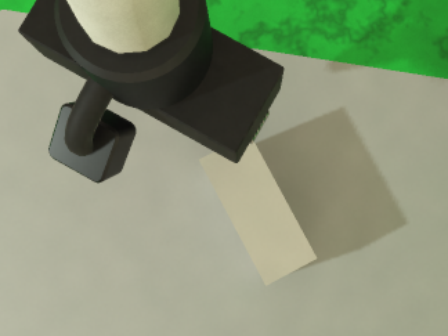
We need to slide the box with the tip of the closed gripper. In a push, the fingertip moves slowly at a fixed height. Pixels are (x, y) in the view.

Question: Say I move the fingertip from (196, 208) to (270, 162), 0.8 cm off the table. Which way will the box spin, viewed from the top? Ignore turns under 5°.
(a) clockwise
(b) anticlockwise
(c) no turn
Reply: a
